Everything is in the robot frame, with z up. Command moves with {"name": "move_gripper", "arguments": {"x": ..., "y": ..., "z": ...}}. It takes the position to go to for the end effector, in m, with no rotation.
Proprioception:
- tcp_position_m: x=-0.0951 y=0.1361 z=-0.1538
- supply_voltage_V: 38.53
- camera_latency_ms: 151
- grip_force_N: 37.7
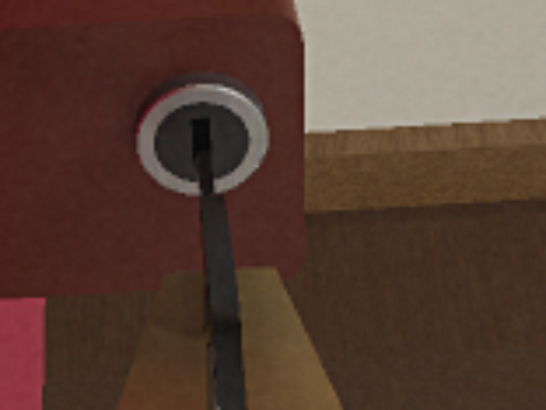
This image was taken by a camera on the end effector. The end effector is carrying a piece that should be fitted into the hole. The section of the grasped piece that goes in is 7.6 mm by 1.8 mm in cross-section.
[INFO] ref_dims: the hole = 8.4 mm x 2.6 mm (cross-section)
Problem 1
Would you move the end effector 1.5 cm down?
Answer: {"name": "move_gripper", "arguments": {"x": -0.0951, "y": 0.1361, "z": -0.1688}}
